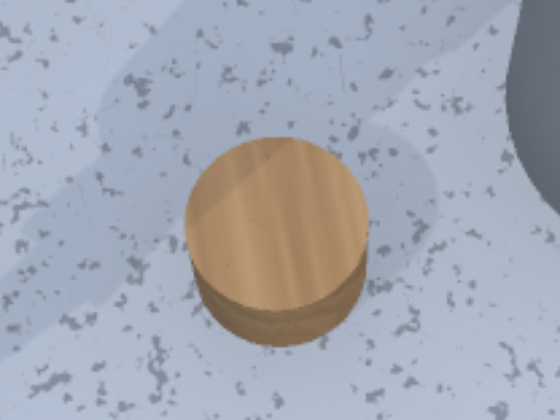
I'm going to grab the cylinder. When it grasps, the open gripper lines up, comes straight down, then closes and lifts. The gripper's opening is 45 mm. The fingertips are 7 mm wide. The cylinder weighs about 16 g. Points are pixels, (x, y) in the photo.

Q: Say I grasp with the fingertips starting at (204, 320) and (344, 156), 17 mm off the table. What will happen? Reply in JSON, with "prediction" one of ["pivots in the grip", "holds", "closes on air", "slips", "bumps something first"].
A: {"prediction": "holds"}
